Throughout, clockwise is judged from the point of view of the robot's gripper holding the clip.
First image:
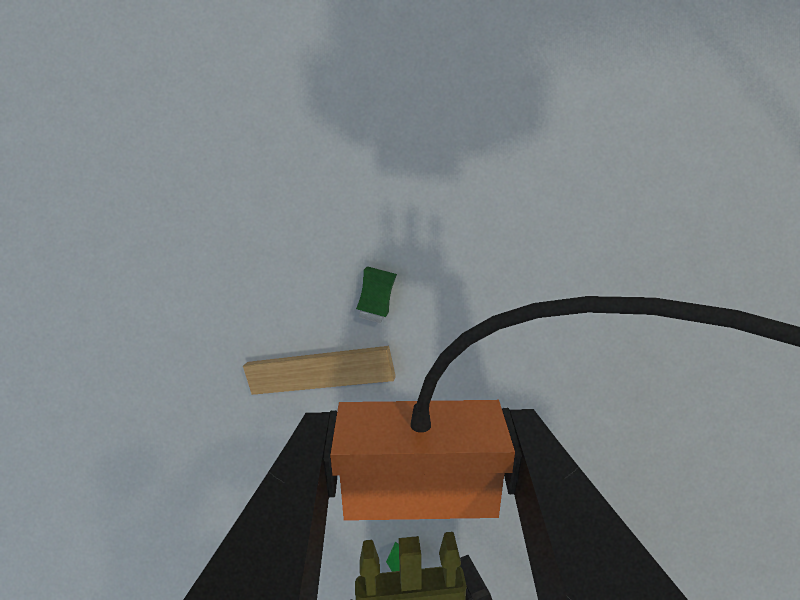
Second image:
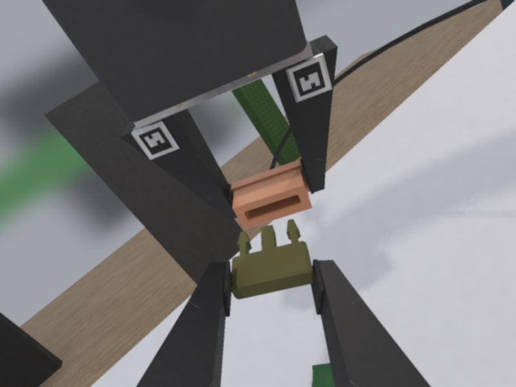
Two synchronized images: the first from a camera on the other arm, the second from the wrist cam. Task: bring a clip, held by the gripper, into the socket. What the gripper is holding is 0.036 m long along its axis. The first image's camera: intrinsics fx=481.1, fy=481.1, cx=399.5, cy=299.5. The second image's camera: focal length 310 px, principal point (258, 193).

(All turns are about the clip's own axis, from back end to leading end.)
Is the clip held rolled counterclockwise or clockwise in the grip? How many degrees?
counterclockwise, 16.0°
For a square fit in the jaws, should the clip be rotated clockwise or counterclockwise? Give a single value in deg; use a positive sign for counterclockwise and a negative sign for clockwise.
-16.0
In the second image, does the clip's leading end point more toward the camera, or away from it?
away
